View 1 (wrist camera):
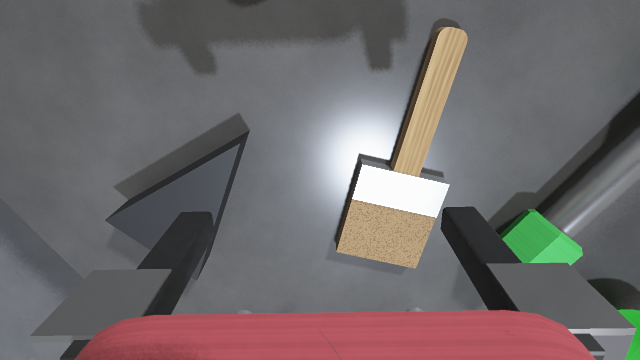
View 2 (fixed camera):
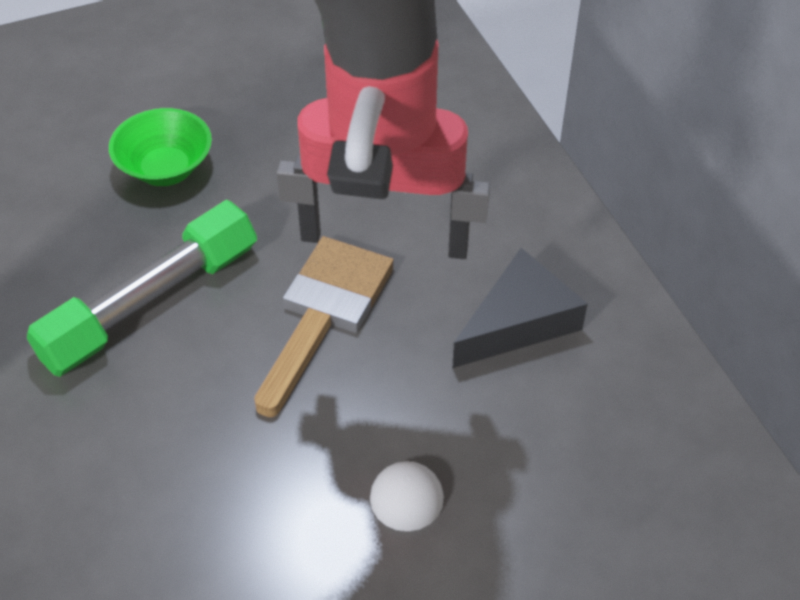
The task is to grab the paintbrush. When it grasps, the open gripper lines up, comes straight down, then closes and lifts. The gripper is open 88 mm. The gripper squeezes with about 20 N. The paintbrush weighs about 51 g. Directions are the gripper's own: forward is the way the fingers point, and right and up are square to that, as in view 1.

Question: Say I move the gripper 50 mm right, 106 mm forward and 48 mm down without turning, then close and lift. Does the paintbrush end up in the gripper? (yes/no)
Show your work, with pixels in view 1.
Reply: Open fingertips: (334, 209) and (461, 207)
Their height above the table: 16 mm
Way in: clear.
Between the pads: nothing. They close 3 mm short of it.
Answer: no

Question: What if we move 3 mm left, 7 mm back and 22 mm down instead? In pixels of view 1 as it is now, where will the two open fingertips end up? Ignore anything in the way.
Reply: (209, 280) and (431, 276)

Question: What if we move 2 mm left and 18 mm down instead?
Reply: (214, 262) and (430, 258)
